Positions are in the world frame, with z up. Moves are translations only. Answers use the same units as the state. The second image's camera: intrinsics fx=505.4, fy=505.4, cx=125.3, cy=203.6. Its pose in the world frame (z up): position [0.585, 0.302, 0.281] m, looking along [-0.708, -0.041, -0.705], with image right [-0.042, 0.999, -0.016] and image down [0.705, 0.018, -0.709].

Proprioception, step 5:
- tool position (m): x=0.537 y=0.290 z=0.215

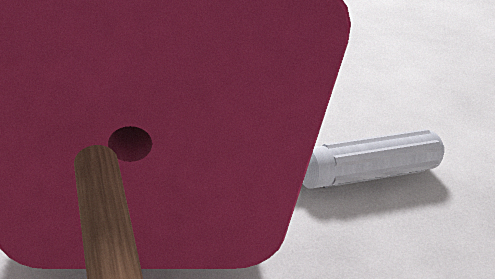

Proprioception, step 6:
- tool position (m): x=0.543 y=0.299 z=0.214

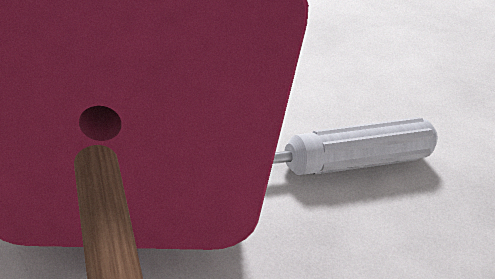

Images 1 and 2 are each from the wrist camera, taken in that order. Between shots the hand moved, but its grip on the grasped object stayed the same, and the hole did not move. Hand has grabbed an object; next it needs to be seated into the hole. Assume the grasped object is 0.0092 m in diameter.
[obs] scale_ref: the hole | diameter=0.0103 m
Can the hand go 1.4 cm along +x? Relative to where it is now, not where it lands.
x=0.014 y=0.000 z=0.000
